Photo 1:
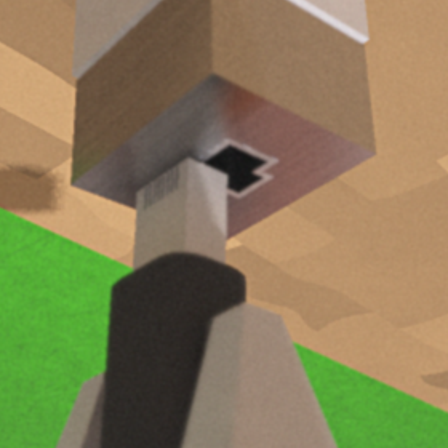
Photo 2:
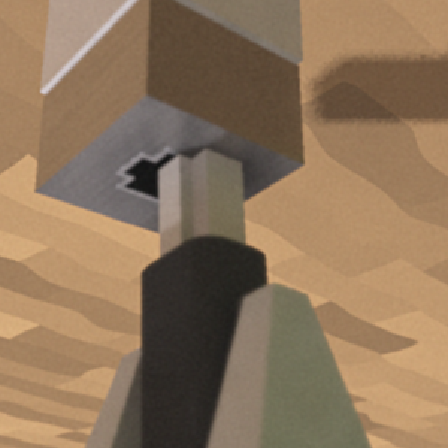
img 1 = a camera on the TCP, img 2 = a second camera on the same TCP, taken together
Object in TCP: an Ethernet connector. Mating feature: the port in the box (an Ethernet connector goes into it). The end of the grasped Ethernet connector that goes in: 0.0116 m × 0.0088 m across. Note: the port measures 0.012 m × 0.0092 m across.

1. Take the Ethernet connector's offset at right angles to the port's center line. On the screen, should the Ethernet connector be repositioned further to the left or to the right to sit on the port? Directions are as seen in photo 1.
It should be repositioned further to the right.
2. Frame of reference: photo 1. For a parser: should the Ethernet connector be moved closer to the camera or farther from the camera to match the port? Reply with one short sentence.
It should be moved closer to the camera.
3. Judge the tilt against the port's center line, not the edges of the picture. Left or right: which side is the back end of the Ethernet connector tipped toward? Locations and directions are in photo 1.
Left
